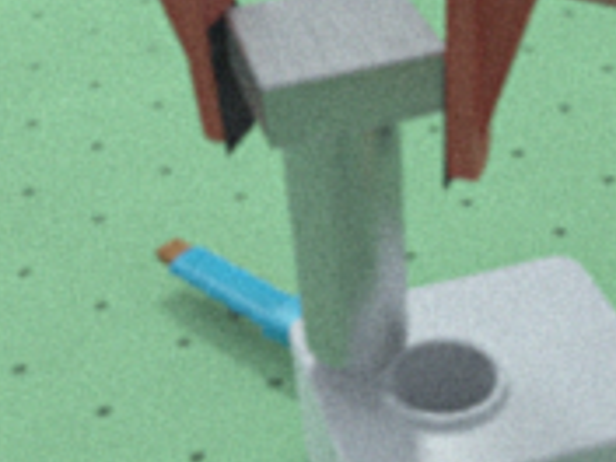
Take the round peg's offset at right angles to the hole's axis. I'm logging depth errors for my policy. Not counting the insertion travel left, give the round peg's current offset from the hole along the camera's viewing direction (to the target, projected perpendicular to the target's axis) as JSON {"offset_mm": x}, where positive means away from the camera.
{"offset_mm": 9.7}
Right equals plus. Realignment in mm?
18.4 mm
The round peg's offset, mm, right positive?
-18.4 mm
